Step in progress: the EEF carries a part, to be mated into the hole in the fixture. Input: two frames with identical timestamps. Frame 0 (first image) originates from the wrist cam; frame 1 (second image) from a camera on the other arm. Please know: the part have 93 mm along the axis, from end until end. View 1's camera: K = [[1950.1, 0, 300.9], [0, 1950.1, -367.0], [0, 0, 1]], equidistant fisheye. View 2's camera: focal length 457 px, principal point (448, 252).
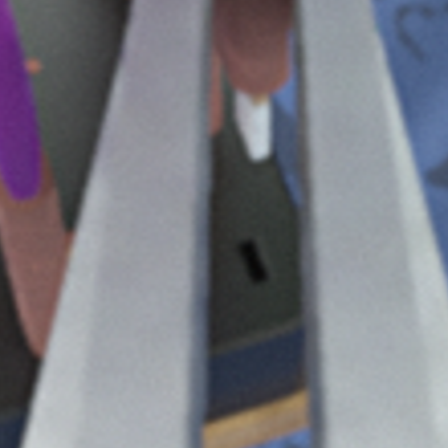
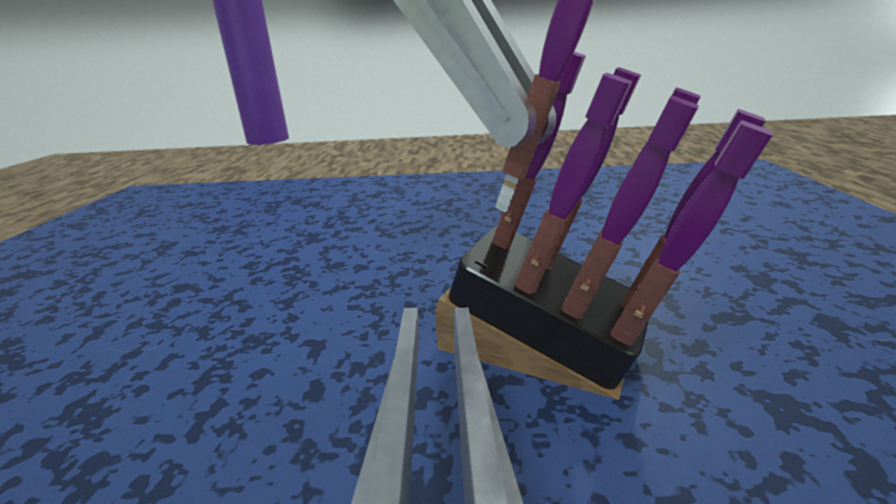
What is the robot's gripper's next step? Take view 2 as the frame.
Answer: It's lined up and straight, so slide it straight in.

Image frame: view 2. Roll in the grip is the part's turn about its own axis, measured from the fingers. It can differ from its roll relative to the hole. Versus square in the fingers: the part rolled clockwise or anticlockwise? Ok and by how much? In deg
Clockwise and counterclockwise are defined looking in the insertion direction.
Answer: anticlockwise, 20°
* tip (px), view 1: (252, 138)
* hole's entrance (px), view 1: (253, 259)
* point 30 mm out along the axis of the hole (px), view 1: (252, 112)
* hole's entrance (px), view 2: (481, 264)
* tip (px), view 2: (501, 209)
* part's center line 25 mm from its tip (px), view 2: (524, 144)
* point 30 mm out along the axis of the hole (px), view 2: (505, 197)
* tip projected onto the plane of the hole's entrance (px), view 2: (481, 264)
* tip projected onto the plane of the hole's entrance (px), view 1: (253, 259)
